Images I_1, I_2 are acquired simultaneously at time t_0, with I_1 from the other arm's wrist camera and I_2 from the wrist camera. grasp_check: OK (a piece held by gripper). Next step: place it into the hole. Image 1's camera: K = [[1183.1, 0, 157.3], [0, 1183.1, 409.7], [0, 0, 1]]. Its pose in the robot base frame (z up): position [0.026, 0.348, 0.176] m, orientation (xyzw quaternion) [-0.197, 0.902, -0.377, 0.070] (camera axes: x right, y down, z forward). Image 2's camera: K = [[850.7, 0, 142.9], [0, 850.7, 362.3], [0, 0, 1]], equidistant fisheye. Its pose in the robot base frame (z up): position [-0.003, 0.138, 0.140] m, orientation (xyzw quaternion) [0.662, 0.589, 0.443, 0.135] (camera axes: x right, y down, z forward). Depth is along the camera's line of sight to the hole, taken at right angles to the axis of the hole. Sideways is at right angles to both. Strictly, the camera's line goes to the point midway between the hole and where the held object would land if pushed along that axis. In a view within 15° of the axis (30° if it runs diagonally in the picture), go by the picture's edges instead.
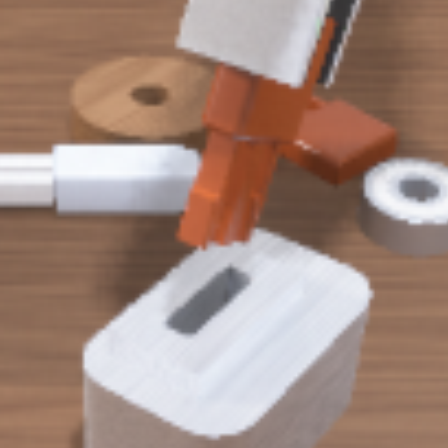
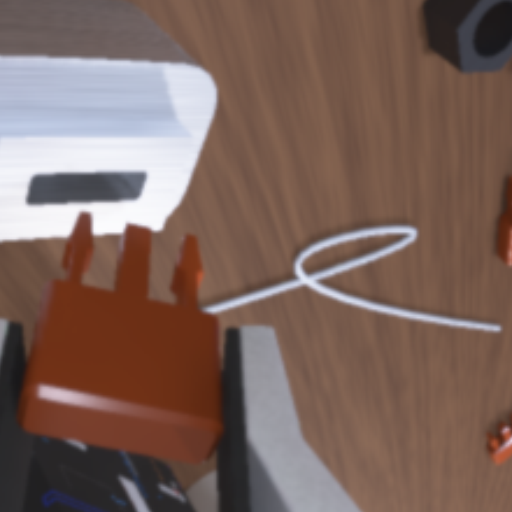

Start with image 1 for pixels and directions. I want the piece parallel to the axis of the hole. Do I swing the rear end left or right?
left

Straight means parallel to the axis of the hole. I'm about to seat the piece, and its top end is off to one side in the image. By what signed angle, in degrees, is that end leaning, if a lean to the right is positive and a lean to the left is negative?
14.2°

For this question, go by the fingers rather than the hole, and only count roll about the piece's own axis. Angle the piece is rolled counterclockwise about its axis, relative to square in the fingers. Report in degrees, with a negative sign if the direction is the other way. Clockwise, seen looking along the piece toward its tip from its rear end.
-13.7

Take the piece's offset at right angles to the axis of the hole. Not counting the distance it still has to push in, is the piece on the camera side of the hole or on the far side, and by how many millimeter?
On the camera side, 2 mm.

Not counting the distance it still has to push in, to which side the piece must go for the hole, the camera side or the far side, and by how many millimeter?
To the far side, 2 mm.

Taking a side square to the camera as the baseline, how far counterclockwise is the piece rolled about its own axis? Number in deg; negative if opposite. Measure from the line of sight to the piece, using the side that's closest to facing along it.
-23.7

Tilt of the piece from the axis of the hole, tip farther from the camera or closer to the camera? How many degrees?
25.1 deg closer

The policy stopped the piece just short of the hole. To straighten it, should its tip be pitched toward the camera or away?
Its tip should be pitched away from the camera.
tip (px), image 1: [213, 241]
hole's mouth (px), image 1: [209, 300]
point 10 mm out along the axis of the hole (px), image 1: [212, 257]
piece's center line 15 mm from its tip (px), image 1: [240, 159]
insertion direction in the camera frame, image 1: [-0.02, 0.71, 0.71]
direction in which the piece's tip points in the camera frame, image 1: [-0.29, 0.89, 0.34]
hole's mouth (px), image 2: [88, 187]
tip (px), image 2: [135, 236]
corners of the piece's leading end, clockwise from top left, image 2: [79, 209], [197, 236], [188, 262], [73, 237]
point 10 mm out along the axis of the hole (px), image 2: [111, 222]
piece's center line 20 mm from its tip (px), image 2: [128, 317]
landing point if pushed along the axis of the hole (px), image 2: [97, 182]
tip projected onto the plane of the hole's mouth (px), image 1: [209, 306]
